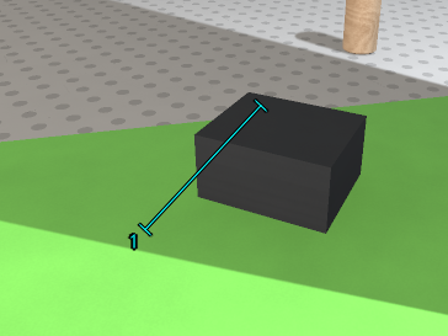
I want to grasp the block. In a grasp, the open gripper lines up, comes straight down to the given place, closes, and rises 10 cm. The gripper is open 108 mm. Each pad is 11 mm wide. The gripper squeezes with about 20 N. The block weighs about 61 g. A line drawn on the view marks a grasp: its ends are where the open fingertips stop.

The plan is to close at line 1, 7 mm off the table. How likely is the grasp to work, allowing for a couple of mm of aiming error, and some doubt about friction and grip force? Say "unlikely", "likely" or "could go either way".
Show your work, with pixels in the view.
Open fingertips: (145, 229) and (260, 105)
Way in: clear.
The fingers overlap it by 21 mm from their tips.
Width at the pads: 44 mm
Once gripped, the pads press on it about 5° from head-on.
Weight: about 61 g
Center of mass: (283, 155), 27 mm horizontally from the middle of where it's gripped
The pads can hold that.
Answer: likely
